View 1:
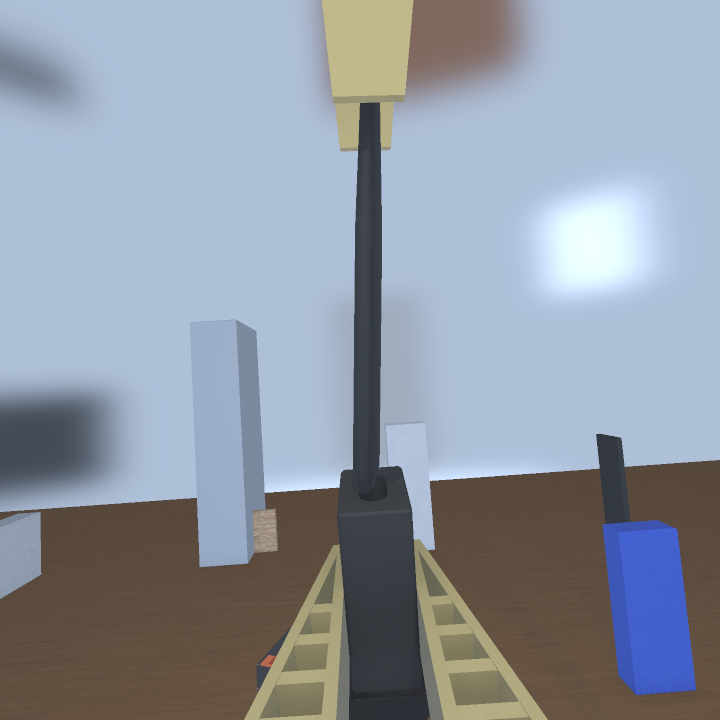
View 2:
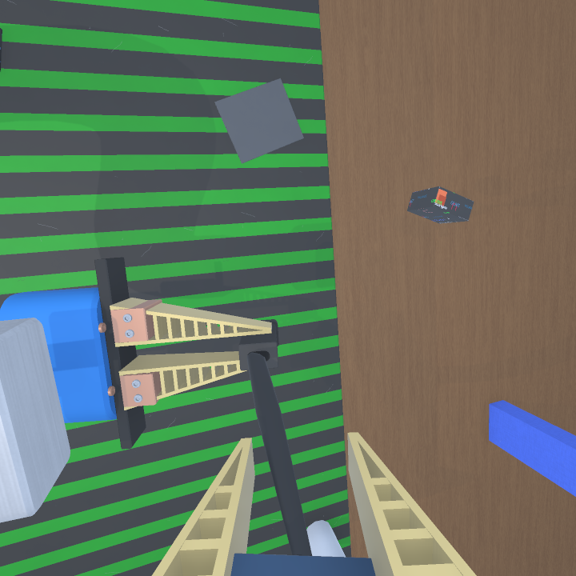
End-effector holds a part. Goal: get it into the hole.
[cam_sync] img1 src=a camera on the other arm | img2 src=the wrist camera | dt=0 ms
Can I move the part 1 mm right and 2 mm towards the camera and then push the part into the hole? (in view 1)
Not yet. That move goes the wrong way. Tilt the part's back end 4.8 deg left and 7.1 deg towards the camera, pivoting on its leading end. Twist it 18.8 deg counterclockwise, as seen from its back end. Move the part 1 mm right and 2 mm away from the camera. Then push it straight in.
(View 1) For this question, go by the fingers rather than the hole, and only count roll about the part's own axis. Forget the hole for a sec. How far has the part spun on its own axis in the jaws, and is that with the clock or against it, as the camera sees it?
19.4 degrees with the clock
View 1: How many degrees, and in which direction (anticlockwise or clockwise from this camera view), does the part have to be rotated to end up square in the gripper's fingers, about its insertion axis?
19.4°, anticlockwise
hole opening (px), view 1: (372, 487)
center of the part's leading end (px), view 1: (366, 488)
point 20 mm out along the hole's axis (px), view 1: (365, 388)
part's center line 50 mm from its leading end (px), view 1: (369, 226)
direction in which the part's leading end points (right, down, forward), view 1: [-0.01, 1.00, 0.03]
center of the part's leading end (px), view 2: (255, 354)
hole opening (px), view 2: (258, 356)
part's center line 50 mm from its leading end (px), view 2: (269, 415)
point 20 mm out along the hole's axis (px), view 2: (257, 372)
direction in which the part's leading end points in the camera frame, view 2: [-0.19, -0.21, 0.96]
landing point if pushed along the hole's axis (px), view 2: (255, 354)
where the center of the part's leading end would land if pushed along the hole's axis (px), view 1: (366, 491)
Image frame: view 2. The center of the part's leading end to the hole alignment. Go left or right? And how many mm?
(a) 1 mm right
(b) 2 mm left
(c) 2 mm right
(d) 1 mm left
c
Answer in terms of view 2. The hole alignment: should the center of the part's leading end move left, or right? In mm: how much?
right, 2 mm
